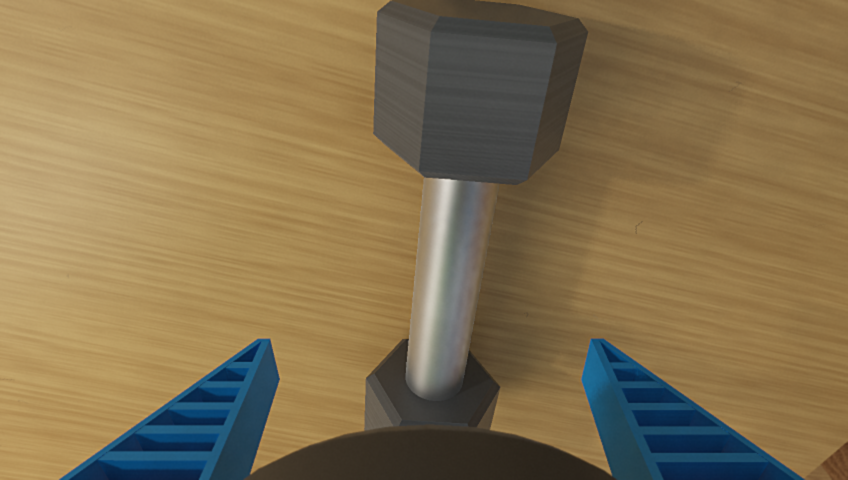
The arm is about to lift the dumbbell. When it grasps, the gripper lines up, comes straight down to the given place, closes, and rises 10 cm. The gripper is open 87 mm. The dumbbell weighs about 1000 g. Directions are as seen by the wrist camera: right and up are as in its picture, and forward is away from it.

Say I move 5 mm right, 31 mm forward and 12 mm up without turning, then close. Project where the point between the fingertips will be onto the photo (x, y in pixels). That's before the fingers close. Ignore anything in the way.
(444, 301)

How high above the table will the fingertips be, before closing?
35 mm

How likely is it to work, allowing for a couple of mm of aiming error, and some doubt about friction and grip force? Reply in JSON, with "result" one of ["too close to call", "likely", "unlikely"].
{"result": "unlikely"}

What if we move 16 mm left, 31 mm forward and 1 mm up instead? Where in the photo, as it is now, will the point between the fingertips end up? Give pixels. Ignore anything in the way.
(381, 335)

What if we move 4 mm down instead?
(429, 372)

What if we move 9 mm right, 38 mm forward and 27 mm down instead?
(452, 409)

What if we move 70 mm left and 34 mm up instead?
(179, 237)

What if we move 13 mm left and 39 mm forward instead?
(392, 332)

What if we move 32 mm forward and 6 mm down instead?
(428, 352)
